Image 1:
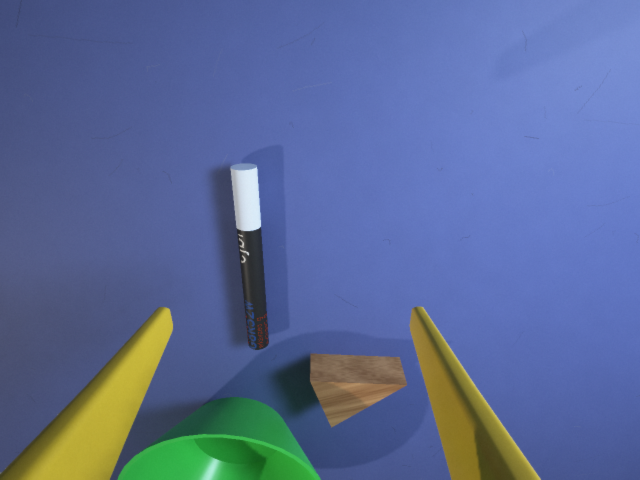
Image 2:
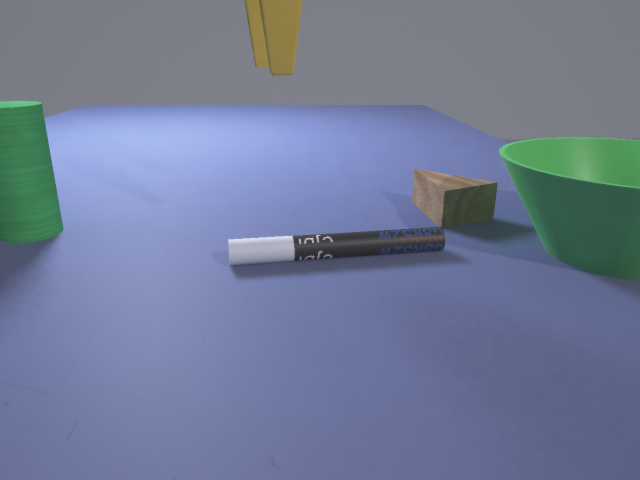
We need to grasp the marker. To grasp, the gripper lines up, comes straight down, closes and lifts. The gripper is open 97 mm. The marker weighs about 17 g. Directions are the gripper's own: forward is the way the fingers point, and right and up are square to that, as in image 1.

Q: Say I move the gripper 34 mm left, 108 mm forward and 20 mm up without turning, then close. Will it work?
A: Yes.

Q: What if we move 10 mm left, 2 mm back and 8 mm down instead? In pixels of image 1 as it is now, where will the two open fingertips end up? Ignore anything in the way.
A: (147, 337) and (384, 337)

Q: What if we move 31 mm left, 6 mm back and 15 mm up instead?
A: (75, 296) and (335, 296)

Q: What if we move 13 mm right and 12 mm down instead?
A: (208, 341) and (438, 340)

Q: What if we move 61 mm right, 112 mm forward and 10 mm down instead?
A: (319, 227) and (460, 227)
